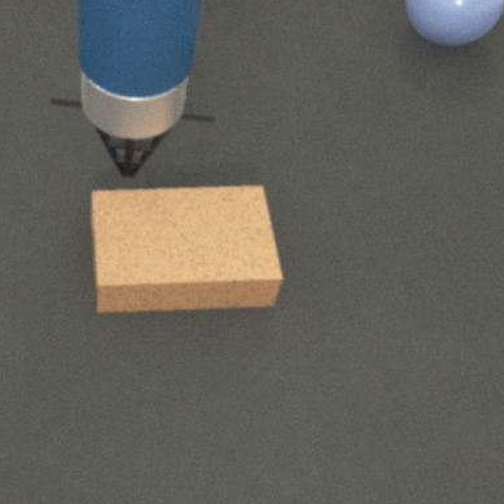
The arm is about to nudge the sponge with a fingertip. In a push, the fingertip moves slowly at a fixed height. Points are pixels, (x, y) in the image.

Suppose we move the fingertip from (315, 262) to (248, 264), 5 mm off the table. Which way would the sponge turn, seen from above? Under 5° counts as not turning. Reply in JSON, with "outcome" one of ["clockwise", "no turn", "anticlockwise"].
{"outcome": "no turn"}
